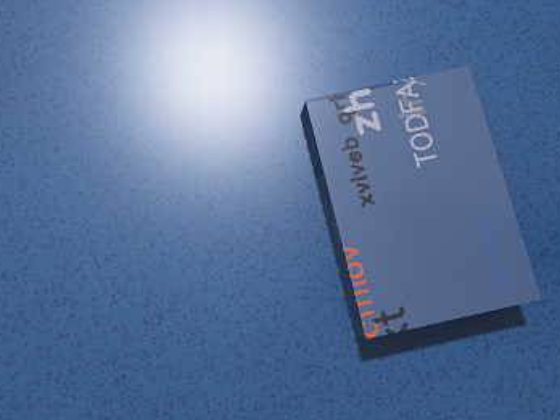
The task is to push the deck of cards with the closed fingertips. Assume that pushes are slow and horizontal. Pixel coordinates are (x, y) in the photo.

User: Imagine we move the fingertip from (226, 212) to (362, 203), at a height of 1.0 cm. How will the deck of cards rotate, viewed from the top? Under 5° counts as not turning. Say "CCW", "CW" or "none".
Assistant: none

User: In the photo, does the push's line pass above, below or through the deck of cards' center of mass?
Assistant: Through it

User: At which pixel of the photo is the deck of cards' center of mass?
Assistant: (411, 200)

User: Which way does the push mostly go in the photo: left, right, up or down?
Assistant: right
